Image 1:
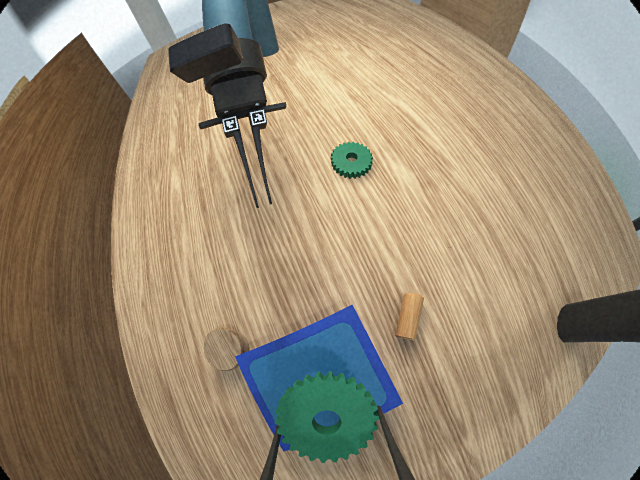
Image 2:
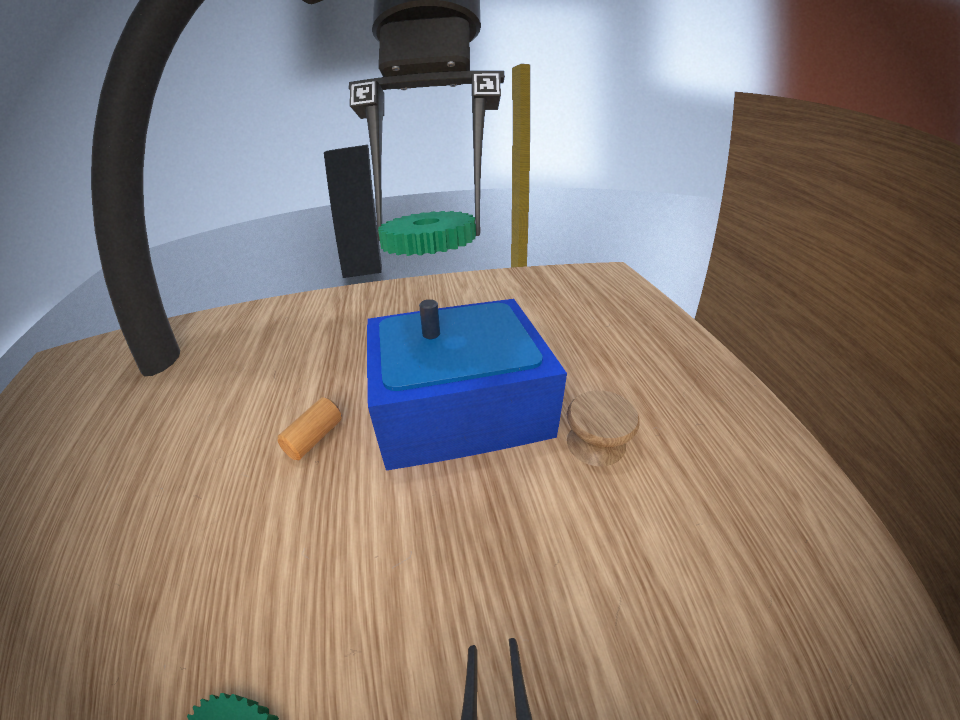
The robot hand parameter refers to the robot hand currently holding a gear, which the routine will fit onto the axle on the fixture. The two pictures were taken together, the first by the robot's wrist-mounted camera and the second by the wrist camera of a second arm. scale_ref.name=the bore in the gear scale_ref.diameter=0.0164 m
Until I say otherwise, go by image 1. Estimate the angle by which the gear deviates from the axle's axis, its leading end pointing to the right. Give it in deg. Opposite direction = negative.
-2
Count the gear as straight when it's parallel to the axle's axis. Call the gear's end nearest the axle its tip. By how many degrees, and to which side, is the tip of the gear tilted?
2° to the left
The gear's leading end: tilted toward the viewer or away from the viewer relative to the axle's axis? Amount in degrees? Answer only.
toward, 1°
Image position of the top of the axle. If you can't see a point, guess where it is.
(334, 395)
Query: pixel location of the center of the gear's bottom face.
(327, 415)
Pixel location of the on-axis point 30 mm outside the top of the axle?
(333, 407)
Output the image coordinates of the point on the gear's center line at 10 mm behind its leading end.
(326, 421)
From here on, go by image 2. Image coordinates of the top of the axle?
(428, 302)
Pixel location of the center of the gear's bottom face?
(428, 240)
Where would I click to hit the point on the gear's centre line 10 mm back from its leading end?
(426, 224)
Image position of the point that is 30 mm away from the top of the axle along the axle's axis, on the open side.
(424, 261)
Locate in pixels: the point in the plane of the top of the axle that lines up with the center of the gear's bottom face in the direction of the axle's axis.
(433, 302)
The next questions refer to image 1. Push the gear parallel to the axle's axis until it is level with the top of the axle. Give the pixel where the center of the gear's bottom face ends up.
(330, 395)
